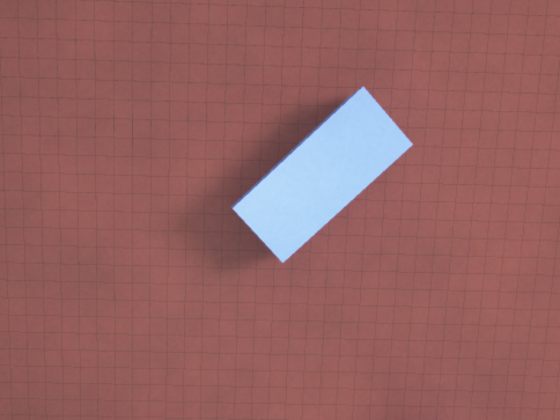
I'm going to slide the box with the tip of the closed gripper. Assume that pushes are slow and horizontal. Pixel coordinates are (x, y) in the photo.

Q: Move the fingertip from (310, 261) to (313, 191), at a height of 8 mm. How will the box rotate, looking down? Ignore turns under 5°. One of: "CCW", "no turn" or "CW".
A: CW
